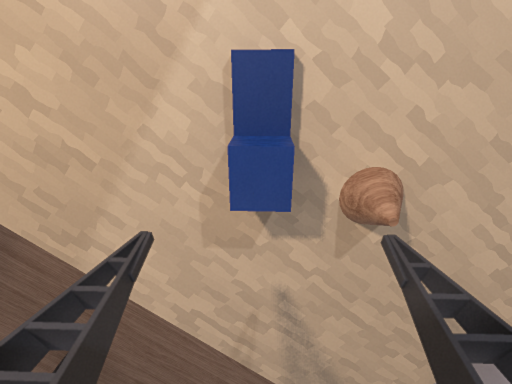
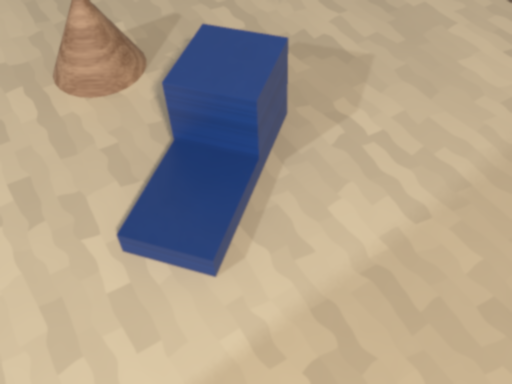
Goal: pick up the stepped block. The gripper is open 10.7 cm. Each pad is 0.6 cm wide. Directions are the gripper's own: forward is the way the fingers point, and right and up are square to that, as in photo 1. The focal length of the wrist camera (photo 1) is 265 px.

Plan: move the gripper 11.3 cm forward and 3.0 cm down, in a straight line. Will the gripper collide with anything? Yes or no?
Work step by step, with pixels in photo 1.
Path of the gripper's tip: (265, 236) to (266, 164)
Height above the table: 10.3 cm to -1.4 cm
After 10.3 cm, a finger hits the table at (335, 172).
Answer: Yes

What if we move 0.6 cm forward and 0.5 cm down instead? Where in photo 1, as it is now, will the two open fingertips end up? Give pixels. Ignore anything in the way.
(159, 233) and (374, 236)

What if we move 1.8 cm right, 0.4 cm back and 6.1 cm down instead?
(206, 310) and (386, 314)

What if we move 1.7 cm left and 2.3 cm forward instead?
(137, 203) and (334, 205)

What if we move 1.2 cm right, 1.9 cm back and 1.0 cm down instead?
(172, 283) and (420, 289)

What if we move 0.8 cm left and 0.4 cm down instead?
(139, 240) and (362, 244)

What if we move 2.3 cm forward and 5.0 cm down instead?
(184, 261) and (348, 264)

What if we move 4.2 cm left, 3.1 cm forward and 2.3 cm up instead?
(83, 158) and (289, 159)

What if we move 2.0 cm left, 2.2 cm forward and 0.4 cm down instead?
(133, 209) and (328, 211)
